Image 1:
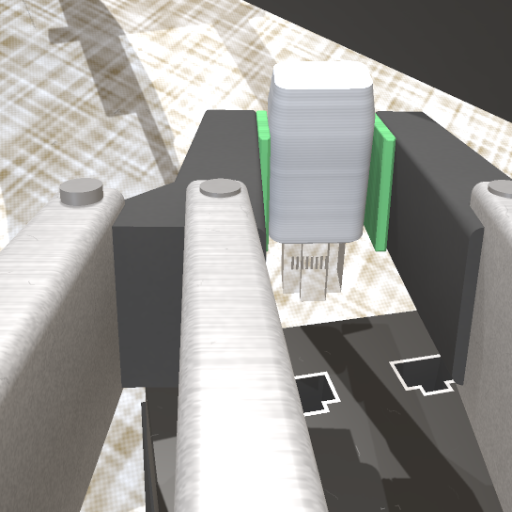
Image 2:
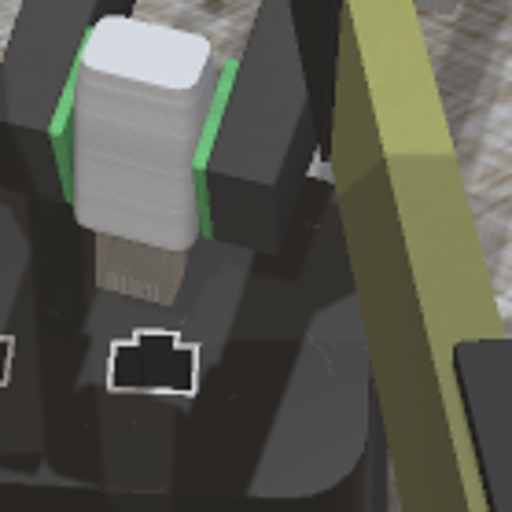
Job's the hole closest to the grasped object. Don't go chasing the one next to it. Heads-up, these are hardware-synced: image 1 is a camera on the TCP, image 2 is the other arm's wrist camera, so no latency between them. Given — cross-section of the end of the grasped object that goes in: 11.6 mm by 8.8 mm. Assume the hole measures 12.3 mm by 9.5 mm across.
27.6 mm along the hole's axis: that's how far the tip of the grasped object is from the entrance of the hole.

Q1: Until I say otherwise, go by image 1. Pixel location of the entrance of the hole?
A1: (303, 391)
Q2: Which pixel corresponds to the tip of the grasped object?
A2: (310, 282)
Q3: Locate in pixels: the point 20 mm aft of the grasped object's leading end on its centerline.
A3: (314, 203)
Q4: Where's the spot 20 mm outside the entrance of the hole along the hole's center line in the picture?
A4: (311, 318)
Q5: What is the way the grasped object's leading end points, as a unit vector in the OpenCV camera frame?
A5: [0.00, 0.85, 0.53]
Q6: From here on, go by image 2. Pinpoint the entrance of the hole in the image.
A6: (153, 367)
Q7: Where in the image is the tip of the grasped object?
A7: (139, 280)
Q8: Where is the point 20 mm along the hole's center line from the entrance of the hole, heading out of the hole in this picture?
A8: (144, 297)
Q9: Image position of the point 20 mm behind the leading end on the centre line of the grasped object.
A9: (142, 187)
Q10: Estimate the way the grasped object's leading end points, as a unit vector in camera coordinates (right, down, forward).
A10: [-0.01, 0.77, 0.63]
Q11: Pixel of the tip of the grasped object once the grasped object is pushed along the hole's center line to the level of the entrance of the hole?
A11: (152, 379)
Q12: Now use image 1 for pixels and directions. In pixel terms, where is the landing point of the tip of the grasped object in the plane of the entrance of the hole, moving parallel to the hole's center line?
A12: (300, 384)
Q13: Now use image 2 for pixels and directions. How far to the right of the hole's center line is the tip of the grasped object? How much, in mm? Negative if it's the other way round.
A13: -0.3
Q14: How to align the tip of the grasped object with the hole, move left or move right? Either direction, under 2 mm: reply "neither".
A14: neither
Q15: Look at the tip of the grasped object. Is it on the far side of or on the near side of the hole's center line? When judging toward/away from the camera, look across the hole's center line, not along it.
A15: near side
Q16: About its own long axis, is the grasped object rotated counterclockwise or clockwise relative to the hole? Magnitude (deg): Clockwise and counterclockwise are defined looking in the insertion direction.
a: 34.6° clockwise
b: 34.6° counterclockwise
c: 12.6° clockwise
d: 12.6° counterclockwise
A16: c
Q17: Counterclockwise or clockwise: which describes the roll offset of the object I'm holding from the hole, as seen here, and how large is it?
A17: Clockwise, 12.6°.
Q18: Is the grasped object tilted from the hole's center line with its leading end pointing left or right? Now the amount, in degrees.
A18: 5.7° left
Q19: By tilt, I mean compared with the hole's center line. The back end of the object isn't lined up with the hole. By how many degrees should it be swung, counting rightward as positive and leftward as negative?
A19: -5.7°
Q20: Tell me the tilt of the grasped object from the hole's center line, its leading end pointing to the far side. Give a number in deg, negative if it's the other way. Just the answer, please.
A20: -5.6
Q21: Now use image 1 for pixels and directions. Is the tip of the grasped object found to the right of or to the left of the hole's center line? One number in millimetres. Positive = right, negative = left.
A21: -0.8
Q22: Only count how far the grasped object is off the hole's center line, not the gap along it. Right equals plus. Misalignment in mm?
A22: -0.8 mm
